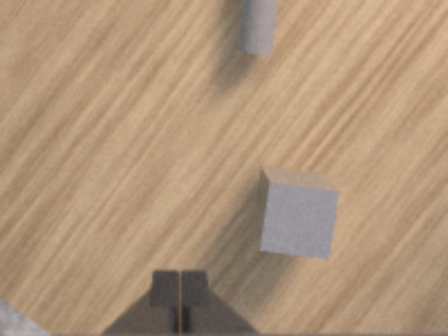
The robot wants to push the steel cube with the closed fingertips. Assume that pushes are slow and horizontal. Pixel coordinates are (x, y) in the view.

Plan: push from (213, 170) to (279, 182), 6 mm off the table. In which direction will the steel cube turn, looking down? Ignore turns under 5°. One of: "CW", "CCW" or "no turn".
CW
